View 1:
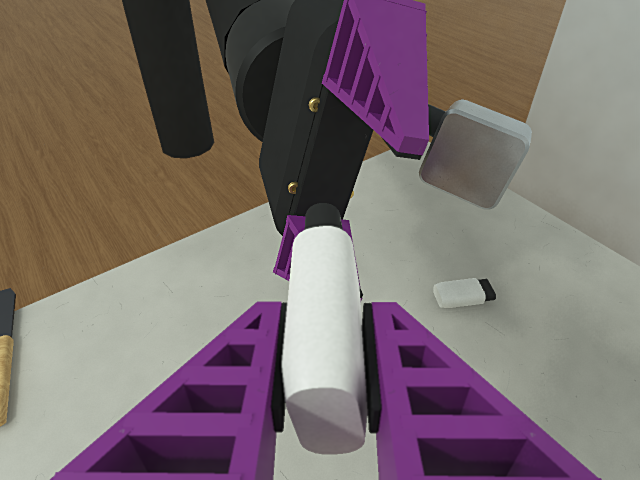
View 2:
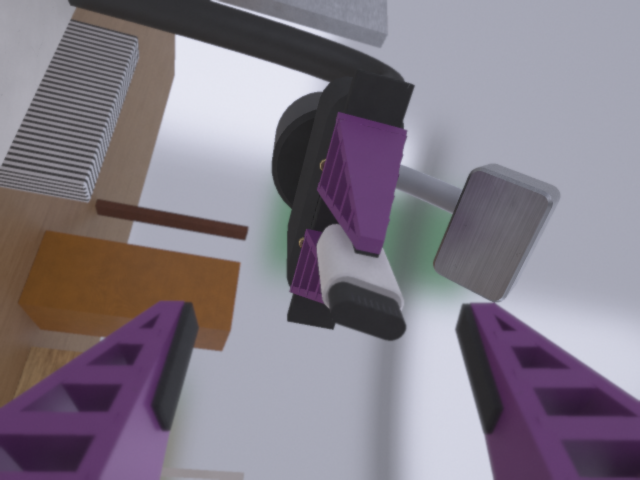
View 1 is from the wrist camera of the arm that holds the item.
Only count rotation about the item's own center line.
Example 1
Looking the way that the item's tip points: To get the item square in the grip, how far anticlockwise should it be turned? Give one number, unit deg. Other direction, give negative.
-9
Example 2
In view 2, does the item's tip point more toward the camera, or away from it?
toward
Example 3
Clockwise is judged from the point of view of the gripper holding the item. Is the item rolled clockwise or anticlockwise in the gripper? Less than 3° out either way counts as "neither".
anticlockwise
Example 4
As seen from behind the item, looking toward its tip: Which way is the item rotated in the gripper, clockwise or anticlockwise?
anticlockwise
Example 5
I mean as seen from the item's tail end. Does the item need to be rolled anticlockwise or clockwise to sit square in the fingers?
clockwise
